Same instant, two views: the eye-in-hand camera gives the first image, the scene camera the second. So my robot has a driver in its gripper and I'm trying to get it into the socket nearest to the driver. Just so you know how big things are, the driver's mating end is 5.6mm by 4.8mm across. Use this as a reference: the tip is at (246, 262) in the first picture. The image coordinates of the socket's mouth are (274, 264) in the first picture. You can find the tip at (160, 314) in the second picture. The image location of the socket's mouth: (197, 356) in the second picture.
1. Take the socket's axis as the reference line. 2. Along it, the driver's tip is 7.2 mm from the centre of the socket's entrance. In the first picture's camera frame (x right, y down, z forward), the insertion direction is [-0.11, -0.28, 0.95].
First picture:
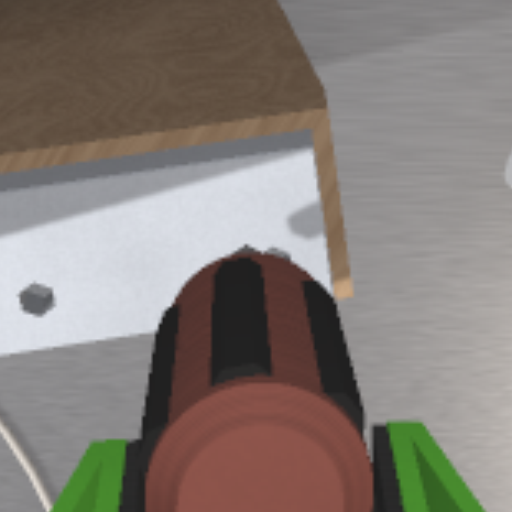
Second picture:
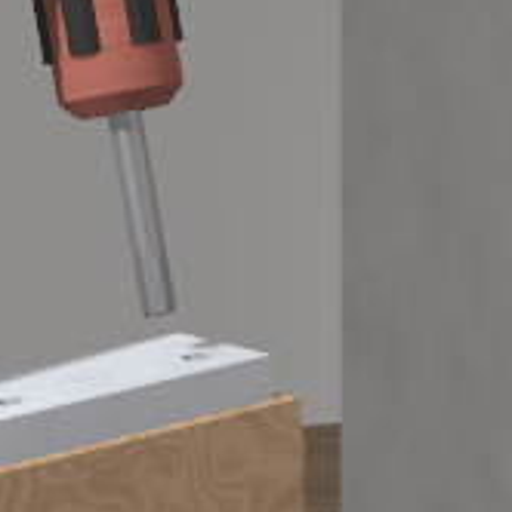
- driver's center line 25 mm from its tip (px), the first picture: (249, 309)
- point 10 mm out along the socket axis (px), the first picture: (276, 294)
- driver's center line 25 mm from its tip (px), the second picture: (133, 164)
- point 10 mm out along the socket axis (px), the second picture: (192, 297)
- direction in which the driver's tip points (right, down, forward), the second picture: [0.17, 0.98, -0.02]
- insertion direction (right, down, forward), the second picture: [0.09, 0.98, 0.16]
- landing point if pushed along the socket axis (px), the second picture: (164, 357)
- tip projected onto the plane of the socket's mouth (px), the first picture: (246, 241)
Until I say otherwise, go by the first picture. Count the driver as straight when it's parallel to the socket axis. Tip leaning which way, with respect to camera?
Away from the camera.
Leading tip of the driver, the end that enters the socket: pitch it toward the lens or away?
Toward the lens
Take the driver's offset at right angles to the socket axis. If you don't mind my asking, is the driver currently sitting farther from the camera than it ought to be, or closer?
closer
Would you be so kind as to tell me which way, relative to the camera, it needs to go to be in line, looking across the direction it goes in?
Away from the camera
